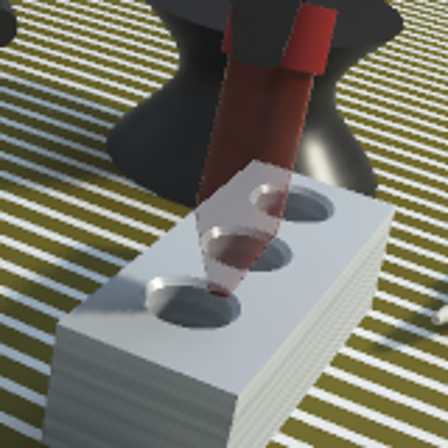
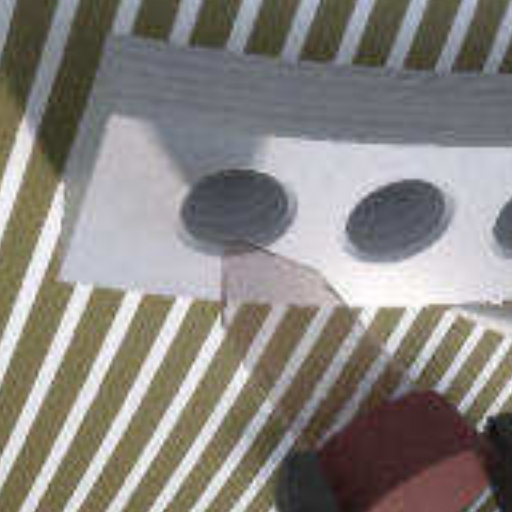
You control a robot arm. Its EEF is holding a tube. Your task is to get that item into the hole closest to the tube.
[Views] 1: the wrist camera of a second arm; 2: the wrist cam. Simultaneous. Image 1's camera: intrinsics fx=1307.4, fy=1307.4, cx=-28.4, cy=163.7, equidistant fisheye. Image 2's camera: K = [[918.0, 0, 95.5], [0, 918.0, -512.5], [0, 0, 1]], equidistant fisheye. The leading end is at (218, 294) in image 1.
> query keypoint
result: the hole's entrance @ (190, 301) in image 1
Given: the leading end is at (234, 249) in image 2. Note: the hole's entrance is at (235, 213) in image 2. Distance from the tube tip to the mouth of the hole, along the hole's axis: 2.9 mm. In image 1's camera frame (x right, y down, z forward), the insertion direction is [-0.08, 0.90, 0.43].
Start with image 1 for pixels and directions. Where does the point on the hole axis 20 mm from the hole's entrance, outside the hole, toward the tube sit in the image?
(209, 198)
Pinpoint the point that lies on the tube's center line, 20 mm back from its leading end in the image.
(245, 181)
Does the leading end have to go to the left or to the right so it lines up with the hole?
Left
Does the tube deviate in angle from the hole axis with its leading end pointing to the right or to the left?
Left
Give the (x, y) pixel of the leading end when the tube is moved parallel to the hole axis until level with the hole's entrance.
(216, 308)
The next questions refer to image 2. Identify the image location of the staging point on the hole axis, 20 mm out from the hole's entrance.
(256, 305)
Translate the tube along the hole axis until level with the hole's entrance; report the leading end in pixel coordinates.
(231, 236)
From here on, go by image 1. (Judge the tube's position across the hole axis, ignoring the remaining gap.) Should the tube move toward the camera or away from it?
away
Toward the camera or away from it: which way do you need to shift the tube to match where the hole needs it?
Away
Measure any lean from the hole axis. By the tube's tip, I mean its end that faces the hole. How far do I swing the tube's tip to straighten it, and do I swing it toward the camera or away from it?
16°, away from the camera
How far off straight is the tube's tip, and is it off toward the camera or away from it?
16°, toward the camera
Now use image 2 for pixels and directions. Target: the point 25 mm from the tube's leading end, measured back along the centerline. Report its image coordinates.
(316, 361)
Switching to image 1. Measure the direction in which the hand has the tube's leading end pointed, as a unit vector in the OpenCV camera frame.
[-0.19, 0.97, 0.18]
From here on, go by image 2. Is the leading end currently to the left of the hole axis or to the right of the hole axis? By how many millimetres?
1.2 mm left
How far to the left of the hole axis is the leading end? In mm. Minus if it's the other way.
1.2
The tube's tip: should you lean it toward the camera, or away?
away
